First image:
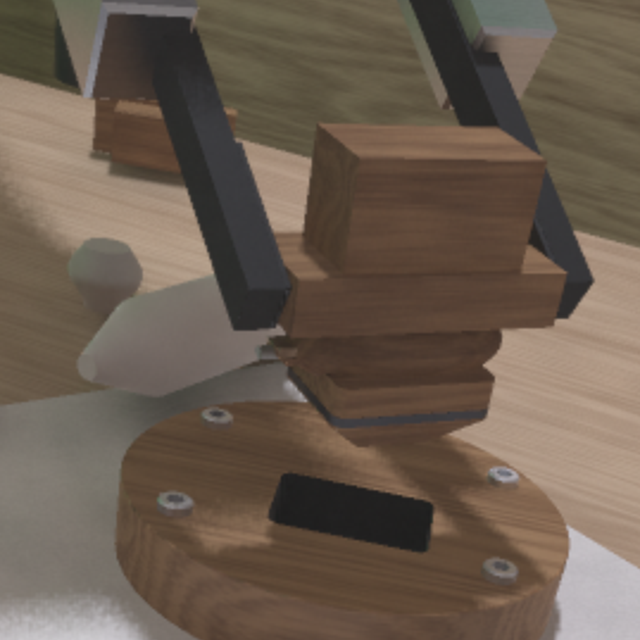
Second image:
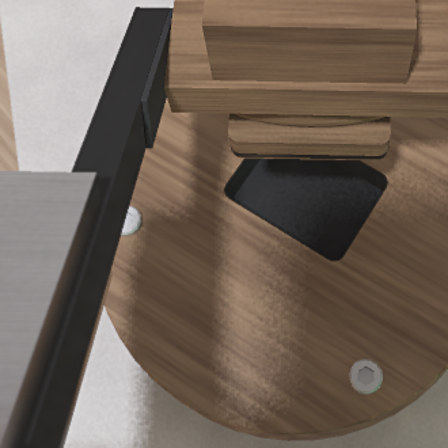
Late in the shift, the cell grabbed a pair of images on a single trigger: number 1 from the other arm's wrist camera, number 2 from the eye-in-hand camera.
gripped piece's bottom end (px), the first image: (380, 430)
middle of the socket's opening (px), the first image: (353, 511)
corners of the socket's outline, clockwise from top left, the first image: (283, 470), (435, 502), (428, 554), (265, 521)
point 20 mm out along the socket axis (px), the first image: (372, 413)
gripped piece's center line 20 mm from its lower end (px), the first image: (399, 323)
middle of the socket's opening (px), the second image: (305, 185)
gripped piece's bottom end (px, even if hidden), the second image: (310, 121)
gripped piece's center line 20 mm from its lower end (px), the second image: (310, 74)
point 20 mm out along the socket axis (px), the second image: (301, 152)
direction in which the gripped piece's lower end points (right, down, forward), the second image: [0.00, 0.50, 0.87]
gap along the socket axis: 20 mm
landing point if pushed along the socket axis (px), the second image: (314, 157)
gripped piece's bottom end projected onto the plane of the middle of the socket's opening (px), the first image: (360, 528)

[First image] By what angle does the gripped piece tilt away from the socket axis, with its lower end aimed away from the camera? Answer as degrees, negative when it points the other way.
3.1

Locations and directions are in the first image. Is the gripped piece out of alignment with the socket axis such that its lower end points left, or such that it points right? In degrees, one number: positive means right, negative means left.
0.9

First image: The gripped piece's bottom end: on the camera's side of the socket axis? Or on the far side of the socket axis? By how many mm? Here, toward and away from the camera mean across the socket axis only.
7 mm to the camera's side

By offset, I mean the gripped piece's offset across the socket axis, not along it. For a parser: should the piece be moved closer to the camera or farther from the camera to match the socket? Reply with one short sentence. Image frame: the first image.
It should be moved farther from the camera.

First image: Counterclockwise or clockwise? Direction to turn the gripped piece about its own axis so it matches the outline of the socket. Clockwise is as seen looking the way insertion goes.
clockwise

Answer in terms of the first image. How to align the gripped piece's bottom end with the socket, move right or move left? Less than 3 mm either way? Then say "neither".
neither

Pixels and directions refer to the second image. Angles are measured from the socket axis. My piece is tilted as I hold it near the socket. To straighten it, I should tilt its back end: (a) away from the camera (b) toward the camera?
b

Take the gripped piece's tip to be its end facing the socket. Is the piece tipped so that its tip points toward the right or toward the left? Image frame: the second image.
Its tip points toward the left.

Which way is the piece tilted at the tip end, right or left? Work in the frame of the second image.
Left
